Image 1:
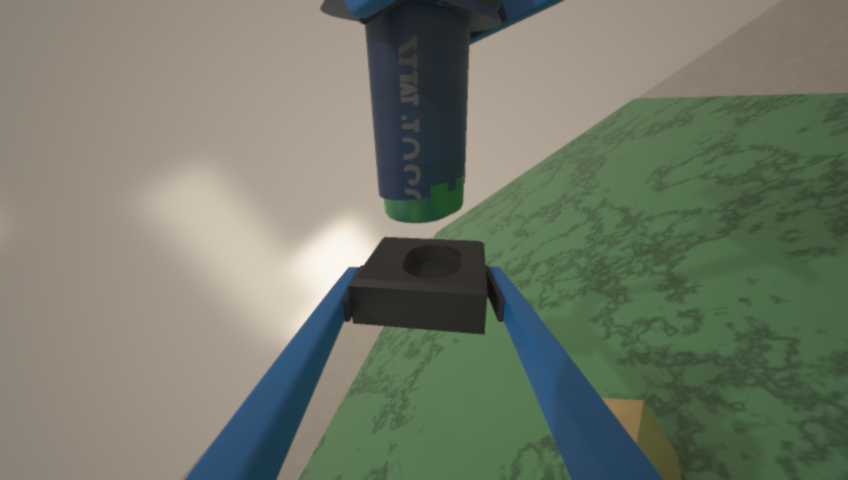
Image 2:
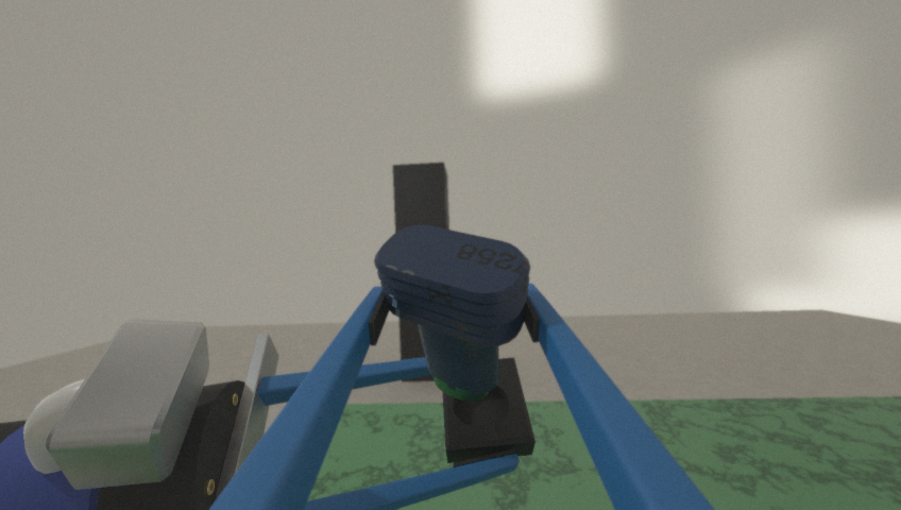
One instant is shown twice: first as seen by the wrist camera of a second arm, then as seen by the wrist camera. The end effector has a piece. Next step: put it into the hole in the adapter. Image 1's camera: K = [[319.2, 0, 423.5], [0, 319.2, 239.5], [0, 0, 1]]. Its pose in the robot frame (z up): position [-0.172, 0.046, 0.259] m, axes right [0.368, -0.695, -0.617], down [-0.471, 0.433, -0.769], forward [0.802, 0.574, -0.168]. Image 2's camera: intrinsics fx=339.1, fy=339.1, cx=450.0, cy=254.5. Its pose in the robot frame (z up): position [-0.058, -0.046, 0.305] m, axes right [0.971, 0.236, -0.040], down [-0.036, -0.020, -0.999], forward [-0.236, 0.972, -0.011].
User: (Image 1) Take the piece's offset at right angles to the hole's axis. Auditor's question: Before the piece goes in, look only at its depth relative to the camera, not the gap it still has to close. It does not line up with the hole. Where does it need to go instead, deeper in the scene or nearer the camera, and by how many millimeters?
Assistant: Deeper in the scene, 8 mm

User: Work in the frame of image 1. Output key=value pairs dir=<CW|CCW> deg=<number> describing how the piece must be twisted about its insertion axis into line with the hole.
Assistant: dir=CCW deg=30

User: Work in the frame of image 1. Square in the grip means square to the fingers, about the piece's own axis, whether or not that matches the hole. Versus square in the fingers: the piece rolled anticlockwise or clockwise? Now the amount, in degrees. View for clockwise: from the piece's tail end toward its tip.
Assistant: 27° clockwise
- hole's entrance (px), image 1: [432, 259]
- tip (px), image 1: [425, 209]
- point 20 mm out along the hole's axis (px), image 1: [432, 204]
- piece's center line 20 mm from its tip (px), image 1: [423, 140]
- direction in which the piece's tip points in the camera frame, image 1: [0.02, 0.91, 0.41]
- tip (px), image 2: [462, 378]
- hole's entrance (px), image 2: [481, 403]
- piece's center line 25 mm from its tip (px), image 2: [458, 343]
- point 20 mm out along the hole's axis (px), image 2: [481, 380]
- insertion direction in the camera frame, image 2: [0.05, 0.77, 0.63]
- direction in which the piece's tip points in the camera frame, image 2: [0.09, 0.77, 0.63]
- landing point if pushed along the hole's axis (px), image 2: [464, 402]
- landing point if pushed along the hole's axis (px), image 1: [425, 270]
